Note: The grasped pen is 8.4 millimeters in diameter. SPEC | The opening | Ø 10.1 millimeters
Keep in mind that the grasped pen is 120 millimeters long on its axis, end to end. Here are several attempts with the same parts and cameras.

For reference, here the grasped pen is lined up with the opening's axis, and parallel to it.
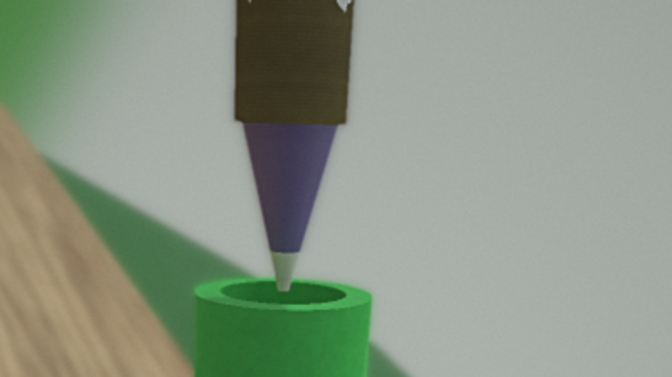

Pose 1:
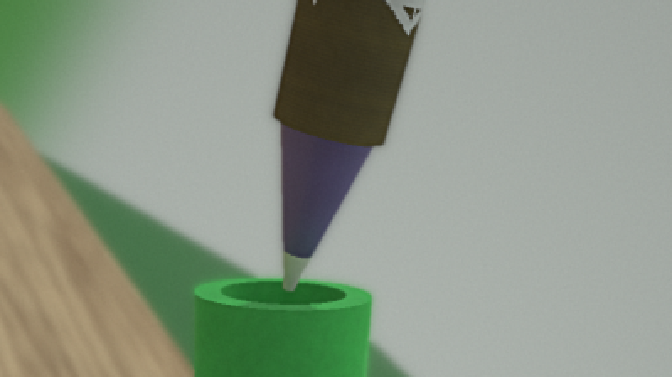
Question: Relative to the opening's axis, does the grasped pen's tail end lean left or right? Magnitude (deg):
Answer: Right, 11°
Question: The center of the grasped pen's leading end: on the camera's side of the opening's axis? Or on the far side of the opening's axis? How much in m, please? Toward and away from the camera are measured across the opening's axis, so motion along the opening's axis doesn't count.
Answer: 0.000 m
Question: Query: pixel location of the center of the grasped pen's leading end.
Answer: (288, 289)
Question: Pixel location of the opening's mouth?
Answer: (283, 292)

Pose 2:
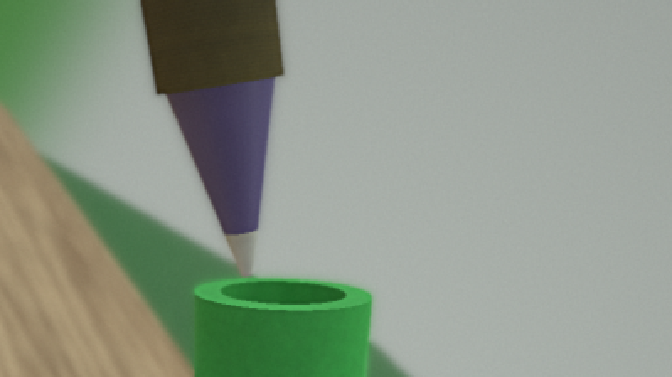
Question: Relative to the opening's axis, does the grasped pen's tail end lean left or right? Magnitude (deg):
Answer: Left, 9°
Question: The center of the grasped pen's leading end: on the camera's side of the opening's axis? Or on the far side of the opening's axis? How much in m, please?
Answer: Camera's side, 0.007 m
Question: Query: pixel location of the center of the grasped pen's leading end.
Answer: (247, 275)
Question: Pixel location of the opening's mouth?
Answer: (283, 292)

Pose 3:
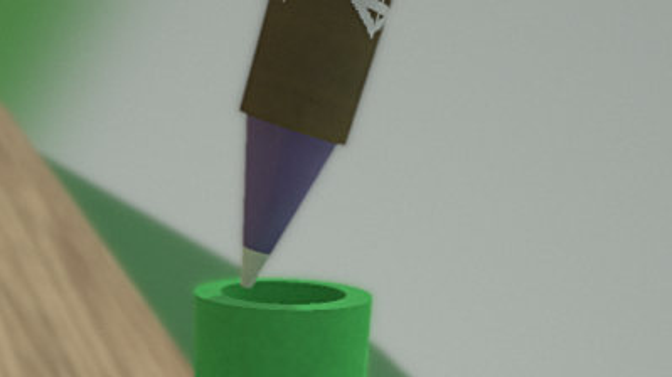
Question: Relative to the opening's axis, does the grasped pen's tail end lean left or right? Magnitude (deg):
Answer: Right, 15°
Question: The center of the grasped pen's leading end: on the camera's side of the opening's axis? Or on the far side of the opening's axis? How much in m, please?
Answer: Far side, 0.001 m
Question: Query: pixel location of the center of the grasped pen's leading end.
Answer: (245, 286)
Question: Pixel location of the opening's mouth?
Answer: (283, 292)

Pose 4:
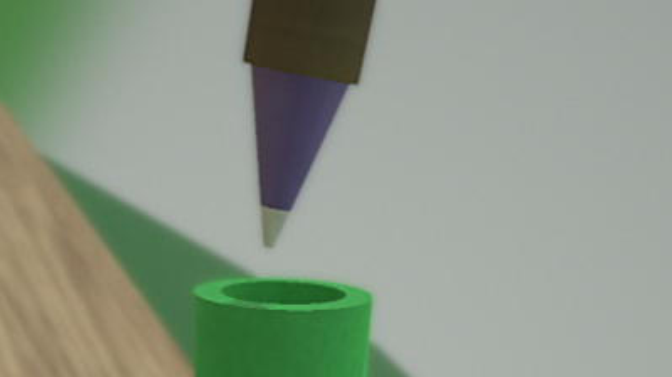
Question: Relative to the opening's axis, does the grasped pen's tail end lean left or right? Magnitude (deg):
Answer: Right, 9°
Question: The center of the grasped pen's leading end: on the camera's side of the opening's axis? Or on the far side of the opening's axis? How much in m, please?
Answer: Camera's side, 0.001 m
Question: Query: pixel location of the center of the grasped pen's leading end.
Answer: (268, 247)
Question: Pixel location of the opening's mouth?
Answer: (283, 292)

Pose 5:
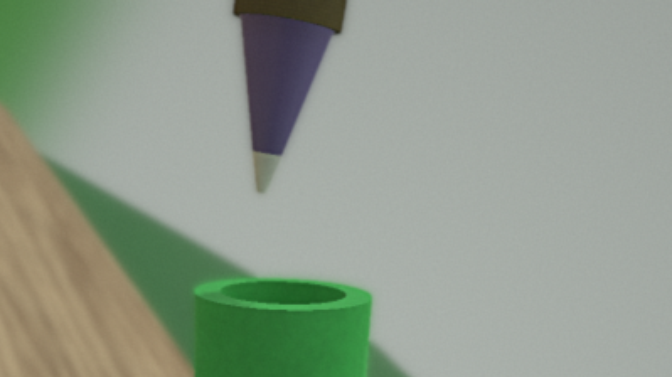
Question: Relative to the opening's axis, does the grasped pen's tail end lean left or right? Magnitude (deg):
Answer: Right, 7°
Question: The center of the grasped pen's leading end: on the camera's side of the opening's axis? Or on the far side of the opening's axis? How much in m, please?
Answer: Far side, 0.004 m
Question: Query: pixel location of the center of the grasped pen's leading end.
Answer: (260, 193)
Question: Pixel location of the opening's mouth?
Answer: (283, 292)

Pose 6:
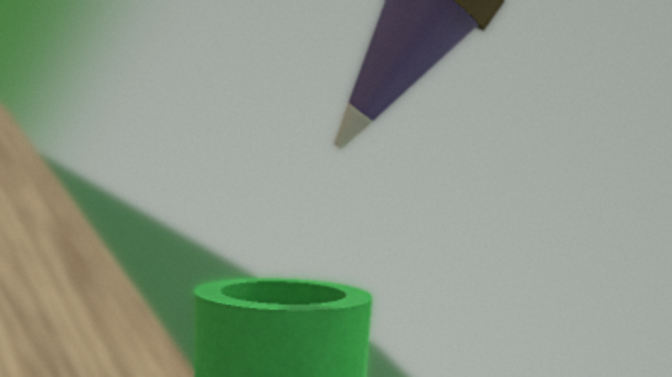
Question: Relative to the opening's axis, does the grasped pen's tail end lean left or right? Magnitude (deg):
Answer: Right, 32°
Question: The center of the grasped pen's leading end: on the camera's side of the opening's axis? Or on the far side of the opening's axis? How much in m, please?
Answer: Far side, 0.003 m
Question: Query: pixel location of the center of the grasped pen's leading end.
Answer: (337, 147)
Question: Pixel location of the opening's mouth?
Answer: (283, 292)

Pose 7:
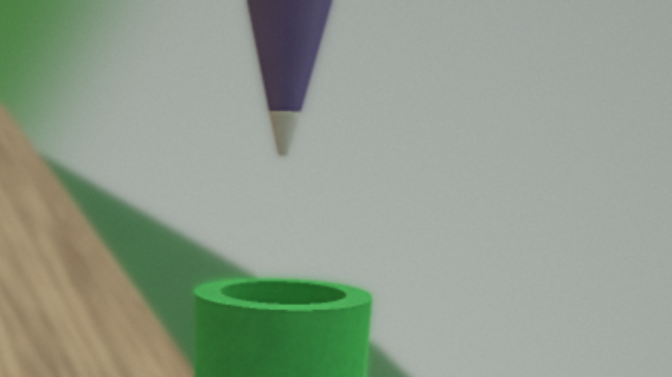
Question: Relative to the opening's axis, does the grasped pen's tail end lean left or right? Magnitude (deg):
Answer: 0°
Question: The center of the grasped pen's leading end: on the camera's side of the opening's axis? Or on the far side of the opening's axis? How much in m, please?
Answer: 0.000 m
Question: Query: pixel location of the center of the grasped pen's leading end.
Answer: (283, 156)
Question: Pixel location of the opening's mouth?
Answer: (283, 292)
